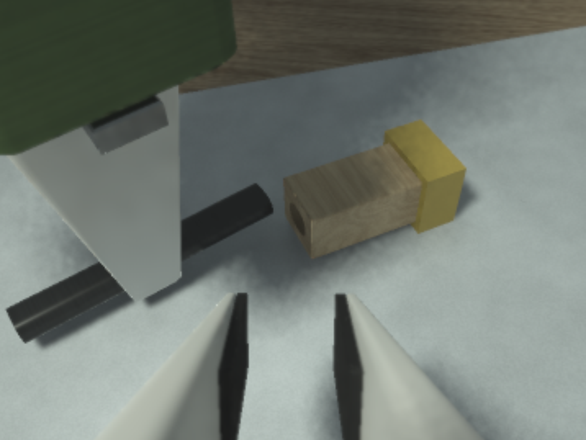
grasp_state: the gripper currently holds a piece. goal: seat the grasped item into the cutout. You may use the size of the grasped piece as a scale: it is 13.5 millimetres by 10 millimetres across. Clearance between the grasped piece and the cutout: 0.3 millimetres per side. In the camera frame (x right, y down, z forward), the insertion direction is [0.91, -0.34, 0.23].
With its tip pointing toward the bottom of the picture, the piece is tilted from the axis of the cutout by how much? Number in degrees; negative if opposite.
-8
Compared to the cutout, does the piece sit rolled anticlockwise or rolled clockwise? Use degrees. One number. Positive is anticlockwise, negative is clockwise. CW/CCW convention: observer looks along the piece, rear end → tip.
-3
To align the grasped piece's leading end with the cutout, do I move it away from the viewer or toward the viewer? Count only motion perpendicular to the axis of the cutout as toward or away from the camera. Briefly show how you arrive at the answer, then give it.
Tip at [263, 198], cutout at [297, 218]
Gap along the axis ≈ 7.6 mm
Pushed straight in, it lands at [282, 192]
Its miss has a component of 5.4 px away from the viewer
Scale that way ≈ 0.72 px/mm
Offset = 5.4 / 0.72 = 7.5 mm
=> Toward
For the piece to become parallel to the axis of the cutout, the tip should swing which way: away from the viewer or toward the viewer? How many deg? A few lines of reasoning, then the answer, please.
If it were straight, the piece would be seen about 77° from end-on
It's seen about 72° from end-on
Its rear end leans 77 - 72 = 5° toward the viewer, so its tip points away from the viewer
=> 5° toward
